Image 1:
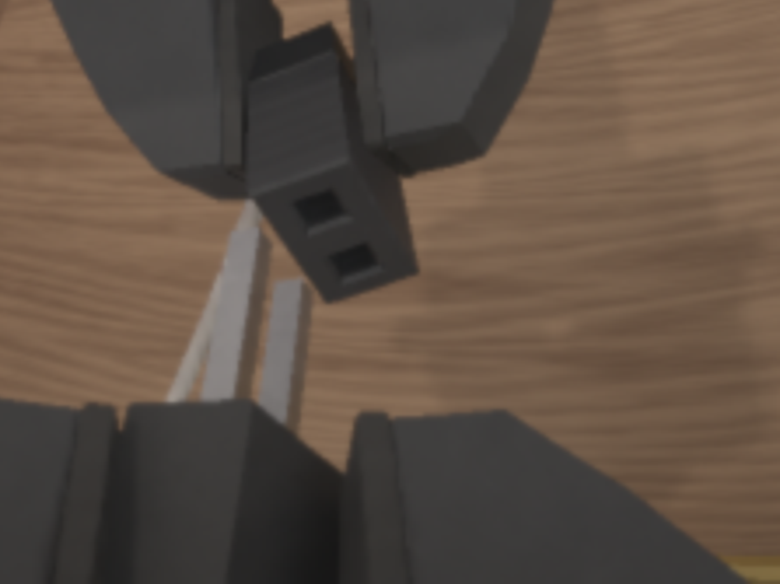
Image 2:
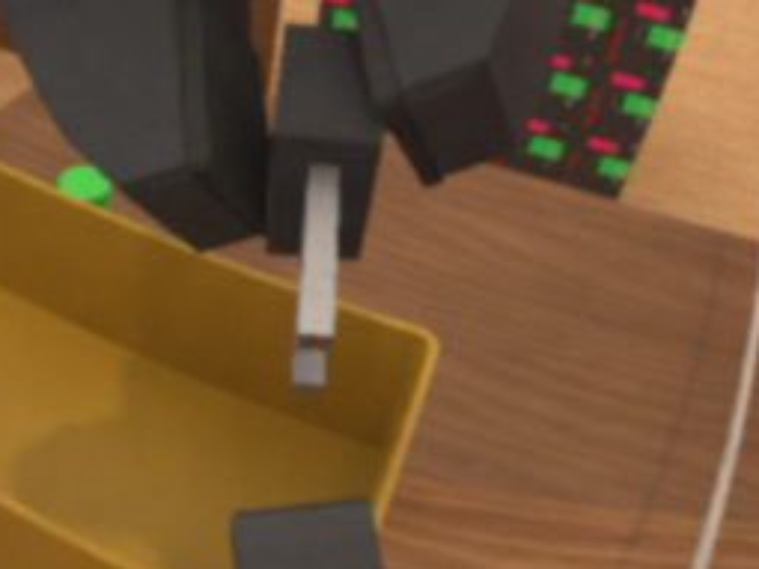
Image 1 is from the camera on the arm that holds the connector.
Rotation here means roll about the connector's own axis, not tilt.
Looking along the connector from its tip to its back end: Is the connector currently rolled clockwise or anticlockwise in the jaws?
Clockwise
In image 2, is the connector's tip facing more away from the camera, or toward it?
Toward
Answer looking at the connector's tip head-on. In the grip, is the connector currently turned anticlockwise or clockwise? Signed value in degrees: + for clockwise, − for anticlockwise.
27
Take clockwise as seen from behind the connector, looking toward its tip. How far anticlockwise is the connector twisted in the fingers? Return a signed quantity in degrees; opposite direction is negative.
27
